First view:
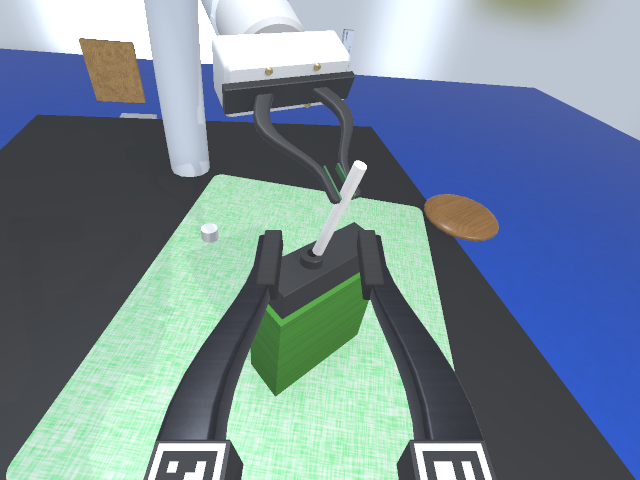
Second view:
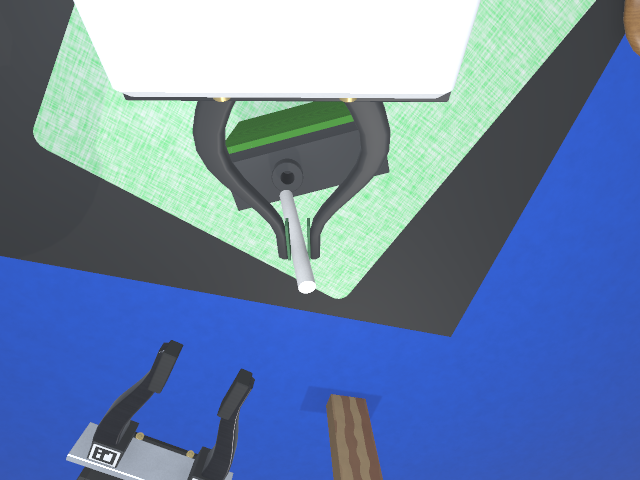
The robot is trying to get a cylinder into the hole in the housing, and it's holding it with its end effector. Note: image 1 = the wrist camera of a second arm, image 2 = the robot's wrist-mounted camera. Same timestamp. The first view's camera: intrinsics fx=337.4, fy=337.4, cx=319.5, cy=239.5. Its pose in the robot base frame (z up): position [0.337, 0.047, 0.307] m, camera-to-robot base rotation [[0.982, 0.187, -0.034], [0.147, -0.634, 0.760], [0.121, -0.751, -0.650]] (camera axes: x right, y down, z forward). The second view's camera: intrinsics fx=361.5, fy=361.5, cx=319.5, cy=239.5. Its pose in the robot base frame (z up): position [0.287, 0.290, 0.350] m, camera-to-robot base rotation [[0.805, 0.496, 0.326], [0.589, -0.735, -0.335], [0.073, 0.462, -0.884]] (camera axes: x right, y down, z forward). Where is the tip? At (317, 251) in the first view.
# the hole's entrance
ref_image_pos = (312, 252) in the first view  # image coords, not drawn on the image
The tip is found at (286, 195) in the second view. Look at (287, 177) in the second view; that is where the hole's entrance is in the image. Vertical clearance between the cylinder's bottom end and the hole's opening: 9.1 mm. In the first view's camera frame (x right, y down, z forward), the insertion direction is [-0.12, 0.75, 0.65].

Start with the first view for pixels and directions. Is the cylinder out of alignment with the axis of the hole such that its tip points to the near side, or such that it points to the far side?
far side
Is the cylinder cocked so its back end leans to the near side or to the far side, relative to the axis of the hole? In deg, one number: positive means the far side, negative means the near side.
-5
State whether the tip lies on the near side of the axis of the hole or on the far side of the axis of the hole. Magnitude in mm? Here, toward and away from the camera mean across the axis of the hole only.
7.4 mm to the near side
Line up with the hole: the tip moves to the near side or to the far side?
far side
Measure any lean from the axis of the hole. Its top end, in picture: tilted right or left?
right
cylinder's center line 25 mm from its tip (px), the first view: (329, 228)
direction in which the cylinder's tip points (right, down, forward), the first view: [-0.31, 0.64, 0.70]
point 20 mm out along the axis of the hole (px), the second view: (287, 188)
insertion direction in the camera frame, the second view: [-0.07, -0.46, 0.88]
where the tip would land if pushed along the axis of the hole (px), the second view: (286, 190)
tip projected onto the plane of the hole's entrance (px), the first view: (316, 260)
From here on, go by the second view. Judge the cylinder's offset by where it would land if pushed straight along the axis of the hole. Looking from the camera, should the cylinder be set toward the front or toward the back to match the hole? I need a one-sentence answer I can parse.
It should be set toward the front.
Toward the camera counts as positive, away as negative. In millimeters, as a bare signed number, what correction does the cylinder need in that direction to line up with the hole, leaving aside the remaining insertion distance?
8.2
